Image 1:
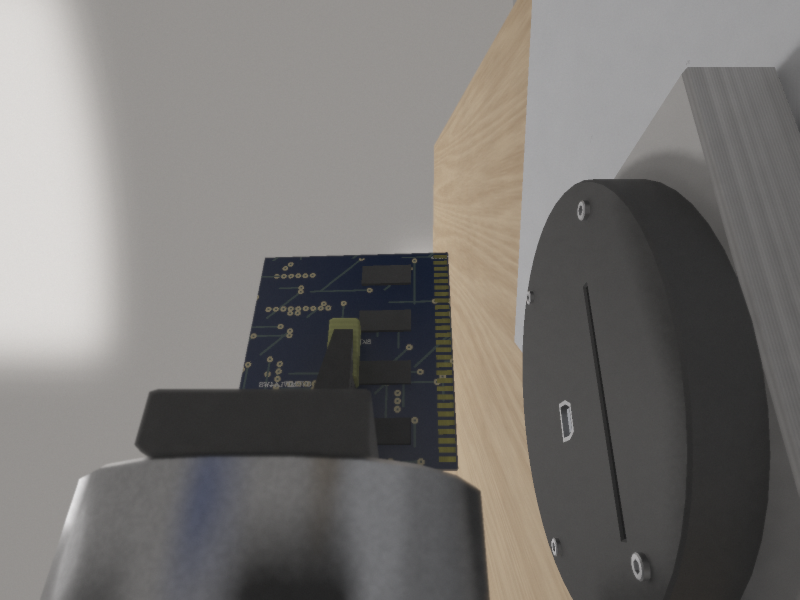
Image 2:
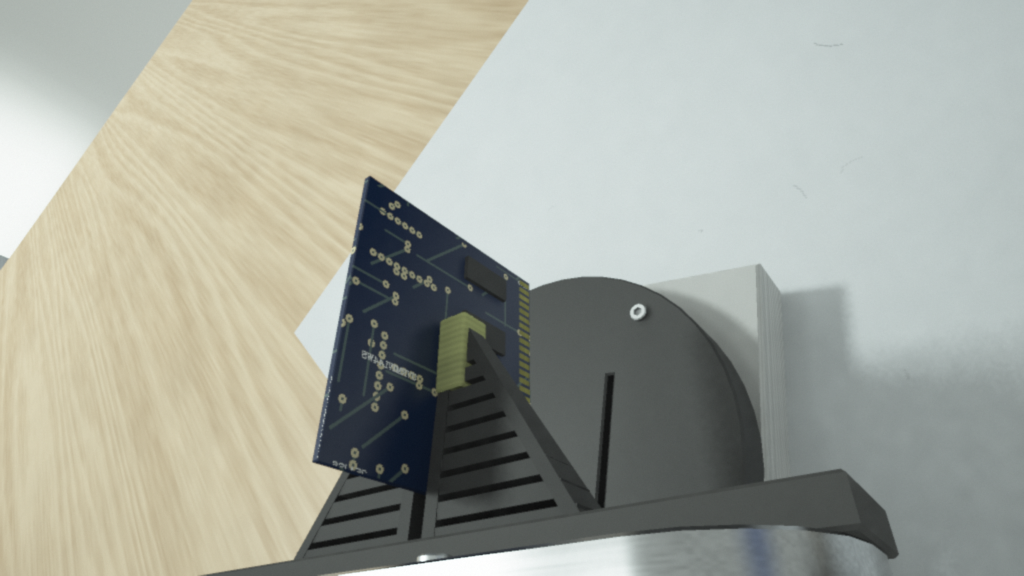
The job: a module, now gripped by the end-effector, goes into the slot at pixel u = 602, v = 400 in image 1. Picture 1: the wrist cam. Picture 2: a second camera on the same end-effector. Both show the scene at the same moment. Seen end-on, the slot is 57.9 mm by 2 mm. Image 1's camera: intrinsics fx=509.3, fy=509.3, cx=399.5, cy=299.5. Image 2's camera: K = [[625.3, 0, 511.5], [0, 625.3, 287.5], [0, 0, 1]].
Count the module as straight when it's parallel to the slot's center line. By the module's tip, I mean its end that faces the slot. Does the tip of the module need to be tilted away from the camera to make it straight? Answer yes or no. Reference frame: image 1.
yes

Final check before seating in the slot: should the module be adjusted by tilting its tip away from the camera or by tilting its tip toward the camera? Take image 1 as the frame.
It should be adjusted by tilting its tip 3.7° away from the camera.

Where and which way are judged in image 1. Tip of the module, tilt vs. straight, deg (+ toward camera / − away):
3.7°

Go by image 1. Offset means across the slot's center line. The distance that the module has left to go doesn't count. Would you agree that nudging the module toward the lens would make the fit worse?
No

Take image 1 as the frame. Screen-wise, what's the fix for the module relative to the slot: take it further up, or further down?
Take it further down on the screen.

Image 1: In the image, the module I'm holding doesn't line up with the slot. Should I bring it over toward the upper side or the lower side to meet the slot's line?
lower

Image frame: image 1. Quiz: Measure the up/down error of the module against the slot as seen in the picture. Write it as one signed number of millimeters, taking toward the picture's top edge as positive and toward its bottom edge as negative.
+12.2 mm
